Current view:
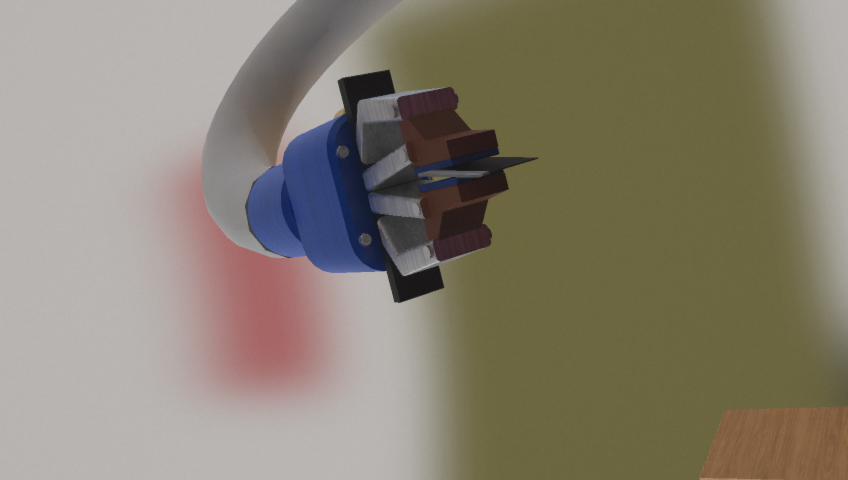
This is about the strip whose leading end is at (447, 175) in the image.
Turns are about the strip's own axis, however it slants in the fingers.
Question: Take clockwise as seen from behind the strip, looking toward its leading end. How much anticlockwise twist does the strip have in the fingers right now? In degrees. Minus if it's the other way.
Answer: 14
